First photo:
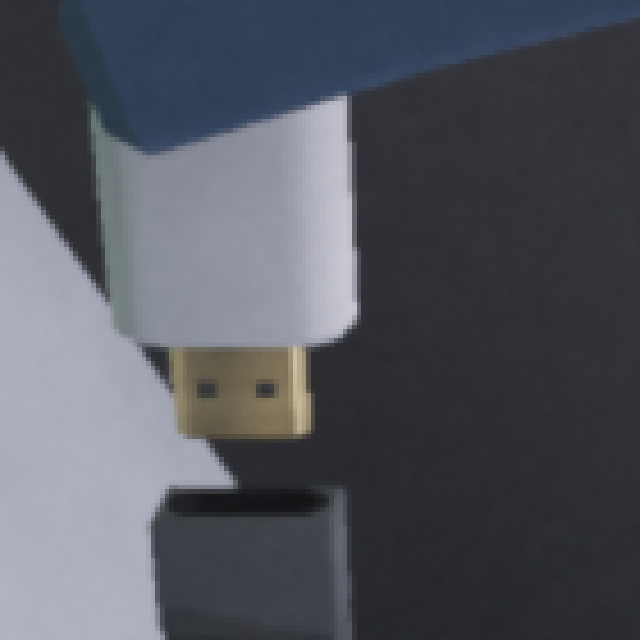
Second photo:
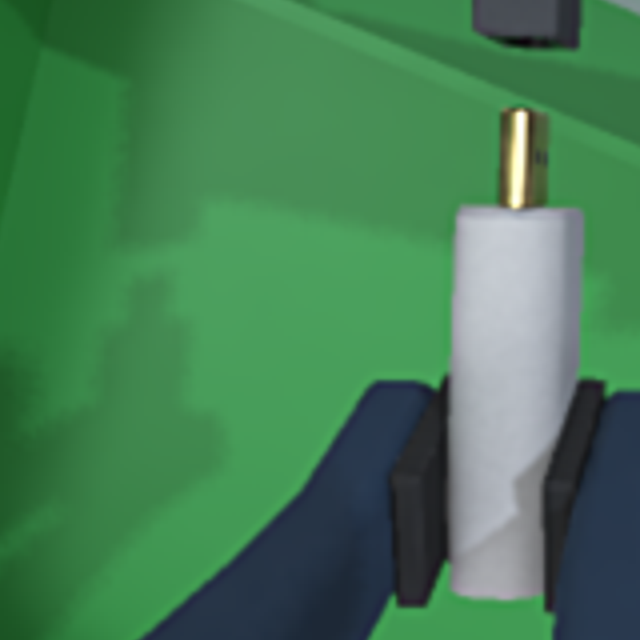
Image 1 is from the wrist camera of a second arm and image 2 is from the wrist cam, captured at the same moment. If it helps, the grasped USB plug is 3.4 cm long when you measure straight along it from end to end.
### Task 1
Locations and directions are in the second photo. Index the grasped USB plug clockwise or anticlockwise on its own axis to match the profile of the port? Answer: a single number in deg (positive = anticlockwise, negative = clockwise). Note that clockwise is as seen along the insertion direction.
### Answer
0
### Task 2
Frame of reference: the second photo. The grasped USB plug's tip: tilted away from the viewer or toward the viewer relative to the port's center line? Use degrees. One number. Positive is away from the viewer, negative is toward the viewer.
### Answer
0
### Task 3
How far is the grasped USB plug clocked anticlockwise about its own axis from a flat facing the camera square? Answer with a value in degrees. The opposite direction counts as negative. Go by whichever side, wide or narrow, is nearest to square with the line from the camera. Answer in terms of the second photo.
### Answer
10
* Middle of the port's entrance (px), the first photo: (248, 502)
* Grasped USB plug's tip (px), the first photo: (243, 432)
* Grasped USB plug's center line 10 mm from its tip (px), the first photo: (232, 279)
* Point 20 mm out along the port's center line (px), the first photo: (226, 196)
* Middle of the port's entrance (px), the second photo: (528, 43)
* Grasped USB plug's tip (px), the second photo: (526, 110)
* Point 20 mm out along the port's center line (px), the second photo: (519, 321)
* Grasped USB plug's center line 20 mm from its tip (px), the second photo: (516, 388)
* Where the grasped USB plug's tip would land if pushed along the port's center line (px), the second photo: (528, 43)
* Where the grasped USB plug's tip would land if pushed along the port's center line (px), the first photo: (248, 502)
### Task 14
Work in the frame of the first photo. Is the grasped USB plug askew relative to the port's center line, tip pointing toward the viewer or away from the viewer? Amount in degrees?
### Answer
0 degrees
